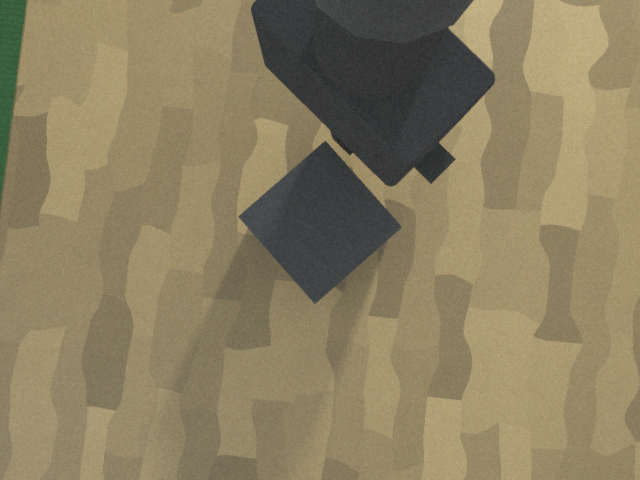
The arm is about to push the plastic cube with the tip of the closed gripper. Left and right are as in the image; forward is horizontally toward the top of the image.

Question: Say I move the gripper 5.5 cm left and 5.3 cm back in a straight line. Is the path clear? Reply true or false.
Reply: false
